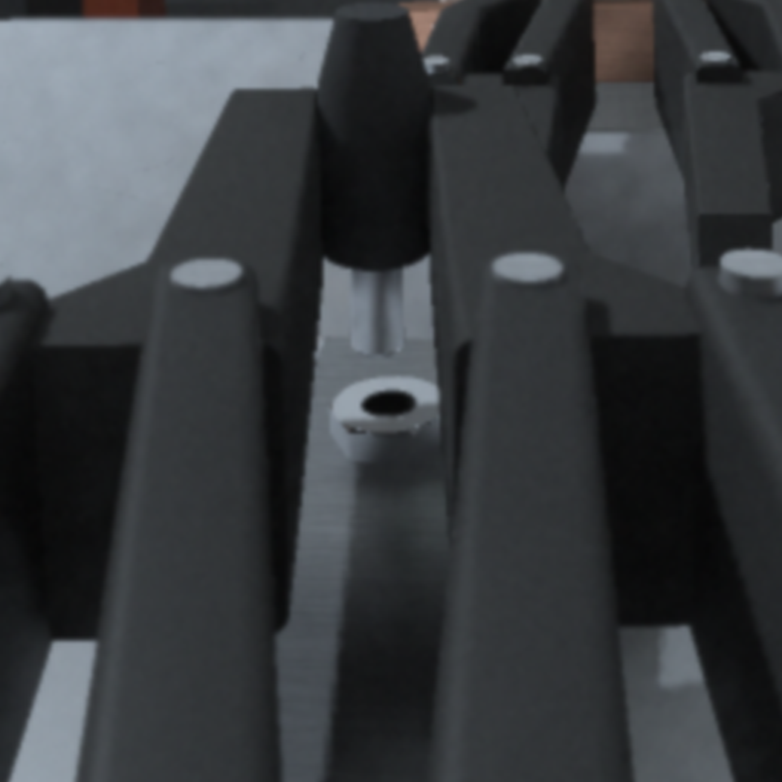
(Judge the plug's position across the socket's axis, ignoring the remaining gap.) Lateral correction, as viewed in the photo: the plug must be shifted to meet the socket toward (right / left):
Right
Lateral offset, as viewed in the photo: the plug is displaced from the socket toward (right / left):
Left
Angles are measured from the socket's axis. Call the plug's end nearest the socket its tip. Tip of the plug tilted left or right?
Left
